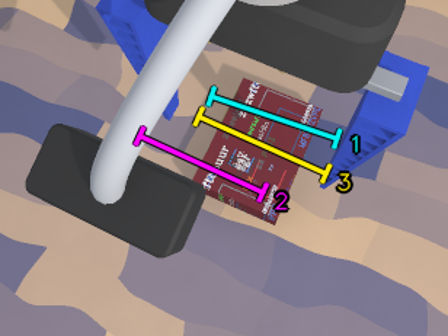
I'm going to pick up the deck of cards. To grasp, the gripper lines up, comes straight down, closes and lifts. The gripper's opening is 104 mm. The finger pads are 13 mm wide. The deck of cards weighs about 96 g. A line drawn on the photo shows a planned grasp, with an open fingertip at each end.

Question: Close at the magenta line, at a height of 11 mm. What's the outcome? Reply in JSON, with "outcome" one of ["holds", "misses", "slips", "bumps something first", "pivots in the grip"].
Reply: {"outcome": "bumps something first"}
